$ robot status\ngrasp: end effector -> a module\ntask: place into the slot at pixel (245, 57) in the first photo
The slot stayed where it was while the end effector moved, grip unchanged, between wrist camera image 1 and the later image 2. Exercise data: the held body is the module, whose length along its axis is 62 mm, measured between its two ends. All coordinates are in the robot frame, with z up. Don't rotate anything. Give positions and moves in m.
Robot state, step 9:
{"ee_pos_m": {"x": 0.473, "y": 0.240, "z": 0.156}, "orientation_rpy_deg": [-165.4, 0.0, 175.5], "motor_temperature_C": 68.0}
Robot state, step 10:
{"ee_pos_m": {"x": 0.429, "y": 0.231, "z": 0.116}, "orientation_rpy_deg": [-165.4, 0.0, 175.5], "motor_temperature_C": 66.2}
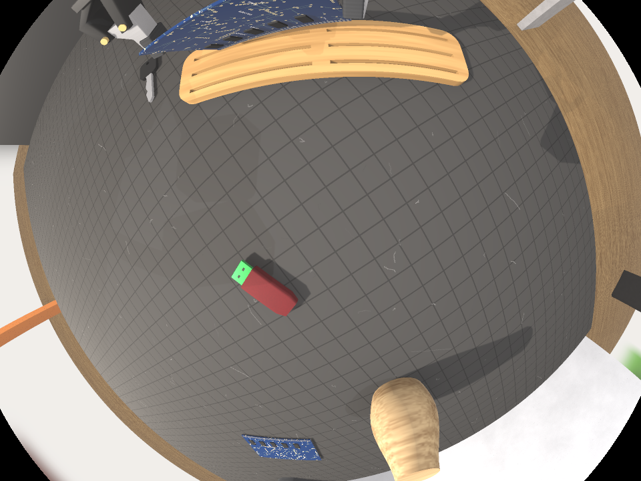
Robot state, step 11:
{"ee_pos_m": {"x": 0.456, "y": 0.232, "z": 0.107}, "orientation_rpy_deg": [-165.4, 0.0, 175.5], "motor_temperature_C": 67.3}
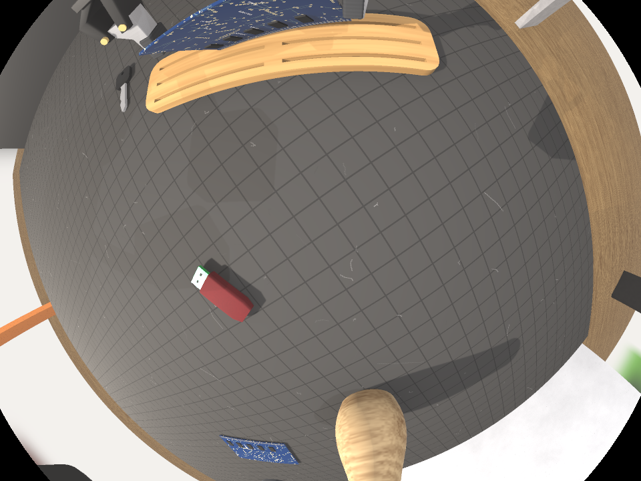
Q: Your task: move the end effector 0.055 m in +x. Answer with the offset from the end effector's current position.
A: {"x": 0.055, "y": 0.000, "z": 0.000}
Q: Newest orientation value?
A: [-165.4, 0.0, 175.5]
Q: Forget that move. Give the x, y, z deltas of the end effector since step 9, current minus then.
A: {"x": -0.017, "y": -0.008, "z": -0.049}
